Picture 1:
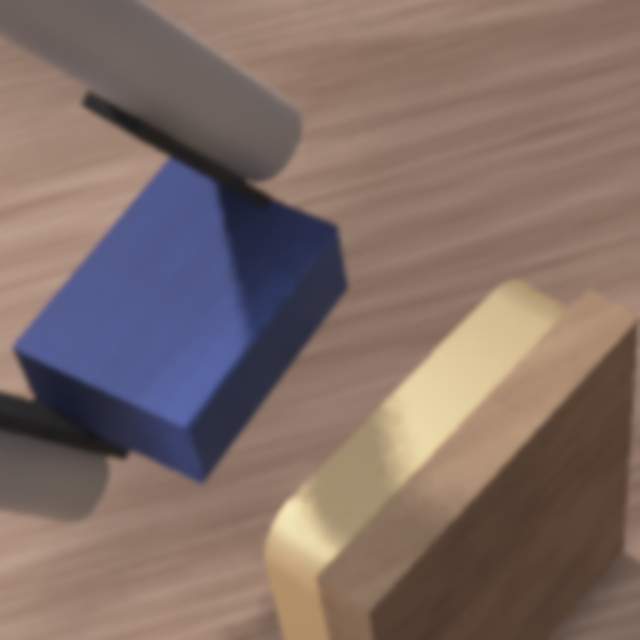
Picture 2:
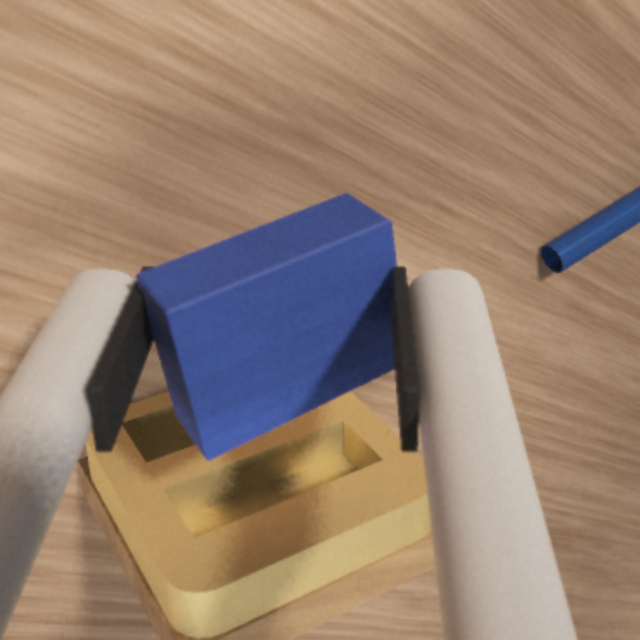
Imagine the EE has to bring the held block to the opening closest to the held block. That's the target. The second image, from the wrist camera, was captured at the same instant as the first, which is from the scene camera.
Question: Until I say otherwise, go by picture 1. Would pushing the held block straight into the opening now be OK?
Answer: Not yet. Tilt the held block's back end 8° up in the image and 4° farther from the camera, pivoting on its leading end. Shift the held block 3.6 mm down in the image and 6.7 mm farther from the camera. Then slide it straight in.
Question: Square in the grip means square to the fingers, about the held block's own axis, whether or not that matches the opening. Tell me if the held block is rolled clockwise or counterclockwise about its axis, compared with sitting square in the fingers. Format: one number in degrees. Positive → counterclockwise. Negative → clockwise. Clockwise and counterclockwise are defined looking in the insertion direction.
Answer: 31
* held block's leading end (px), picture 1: [272, 354]
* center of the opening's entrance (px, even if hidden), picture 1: [409, 474]
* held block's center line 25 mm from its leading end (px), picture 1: [114, 284]
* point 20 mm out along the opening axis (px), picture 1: [290, 399]
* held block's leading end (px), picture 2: [294, 390]
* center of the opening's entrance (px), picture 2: [275, 474]
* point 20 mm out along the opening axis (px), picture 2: [271, 378]
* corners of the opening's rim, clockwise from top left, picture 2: [163, 489], [343, 420], [383, 459], [194, 538]
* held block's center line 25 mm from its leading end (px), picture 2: [267, 257]
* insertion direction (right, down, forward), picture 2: [0.00, 0.91, 0.42]
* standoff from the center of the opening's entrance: 22.1 mm
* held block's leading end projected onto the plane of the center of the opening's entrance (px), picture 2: [297, 498]
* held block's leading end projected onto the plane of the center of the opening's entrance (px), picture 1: [406, 438]
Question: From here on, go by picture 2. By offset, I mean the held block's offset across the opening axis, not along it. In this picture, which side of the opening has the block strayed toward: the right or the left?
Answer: It has strayed toward the right.
